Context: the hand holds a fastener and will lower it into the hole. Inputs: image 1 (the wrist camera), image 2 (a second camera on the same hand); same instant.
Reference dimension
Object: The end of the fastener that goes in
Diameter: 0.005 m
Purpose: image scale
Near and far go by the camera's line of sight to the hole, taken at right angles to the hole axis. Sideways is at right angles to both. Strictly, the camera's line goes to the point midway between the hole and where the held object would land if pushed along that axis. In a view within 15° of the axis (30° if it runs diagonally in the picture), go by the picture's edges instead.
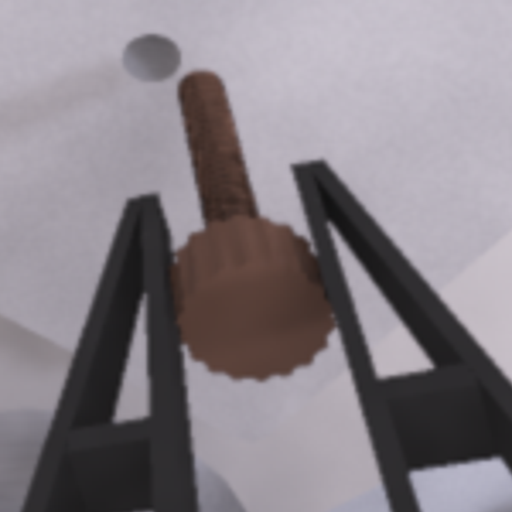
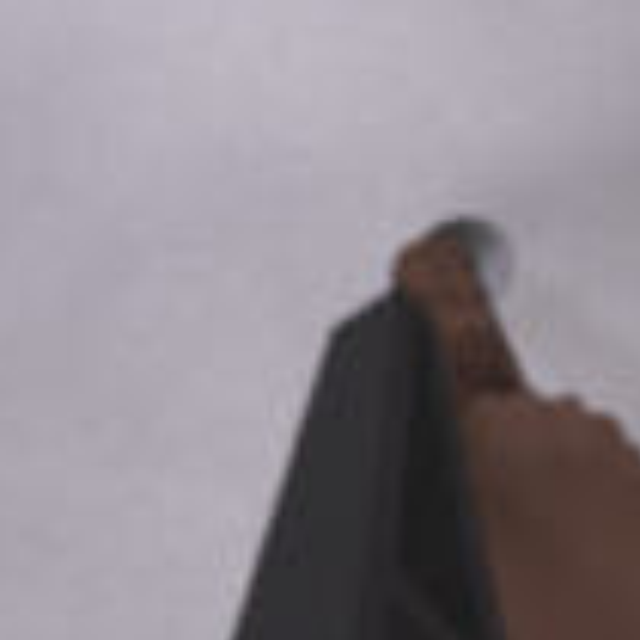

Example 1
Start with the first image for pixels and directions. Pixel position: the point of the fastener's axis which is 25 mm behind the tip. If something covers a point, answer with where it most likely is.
(250, 301)
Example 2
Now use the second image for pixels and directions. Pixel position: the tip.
(432, 274)
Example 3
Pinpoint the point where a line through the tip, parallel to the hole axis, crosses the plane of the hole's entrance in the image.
(405, 219)
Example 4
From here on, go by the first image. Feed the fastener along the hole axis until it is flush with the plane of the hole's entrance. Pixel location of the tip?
(191, 43)
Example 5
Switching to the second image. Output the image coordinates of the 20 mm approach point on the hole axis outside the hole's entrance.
(563, 457)
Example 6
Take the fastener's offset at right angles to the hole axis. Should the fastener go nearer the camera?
No
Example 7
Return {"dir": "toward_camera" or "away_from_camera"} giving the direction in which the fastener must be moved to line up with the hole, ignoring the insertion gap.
{"dir": "away_from_camera"}
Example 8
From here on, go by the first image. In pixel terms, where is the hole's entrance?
(151, 58)
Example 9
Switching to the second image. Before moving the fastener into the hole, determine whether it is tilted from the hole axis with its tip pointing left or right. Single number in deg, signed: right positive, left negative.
2
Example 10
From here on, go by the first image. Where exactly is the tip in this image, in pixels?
(200, 88)
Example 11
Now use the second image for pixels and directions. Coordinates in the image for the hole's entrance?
(463, 267)
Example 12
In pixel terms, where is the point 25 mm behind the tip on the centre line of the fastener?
(541, 553)
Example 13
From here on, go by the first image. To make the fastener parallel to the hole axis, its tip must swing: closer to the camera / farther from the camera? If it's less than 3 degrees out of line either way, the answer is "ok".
ok
